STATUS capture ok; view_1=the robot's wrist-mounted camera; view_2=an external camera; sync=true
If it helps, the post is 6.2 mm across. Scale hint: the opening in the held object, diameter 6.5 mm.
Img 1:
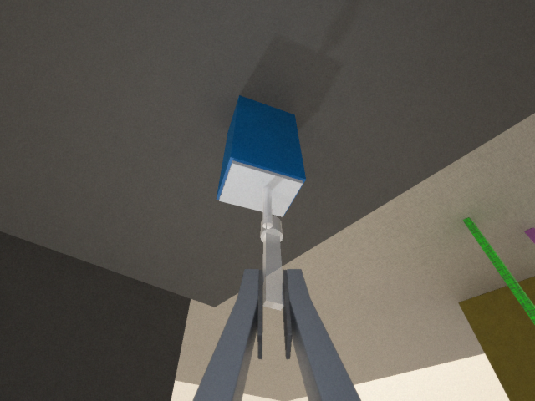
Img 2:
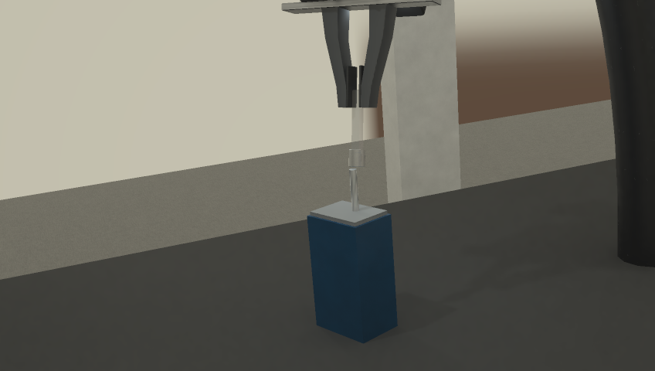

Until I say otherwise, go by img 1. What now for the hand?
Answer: Swing the held object's back end 12° away from the camera, pivoting on its leading end. Shift the held object 2.3 mm left and 3.5 mm away from the camera. Then slide it straight on.
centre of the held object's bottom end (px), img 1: [271, 223]
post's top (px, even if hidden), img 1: [267, 225]
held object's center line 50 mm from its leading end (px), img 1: [272, 285]
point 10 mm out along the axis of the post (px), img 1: [267, 237]
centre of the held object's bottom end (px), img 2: [356, 166]
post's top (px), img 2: [352, 169]
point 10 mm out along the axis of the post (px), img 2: [351, 157]
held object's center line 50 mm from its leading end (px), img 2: [357, 104]
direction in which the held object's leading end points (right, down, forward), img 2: [-0.01, 1.00, 0.07]
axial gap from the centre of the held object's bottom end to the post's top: 1.5 mm
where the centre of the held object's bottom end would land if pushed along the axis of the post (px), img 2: [356, 168]
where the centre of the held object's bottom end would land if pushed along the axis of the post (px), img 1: [271, 222]
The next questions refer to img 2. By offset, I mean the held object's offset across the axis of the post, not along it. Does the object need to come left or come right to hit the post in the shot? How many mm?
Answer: Left, 3.5 mm
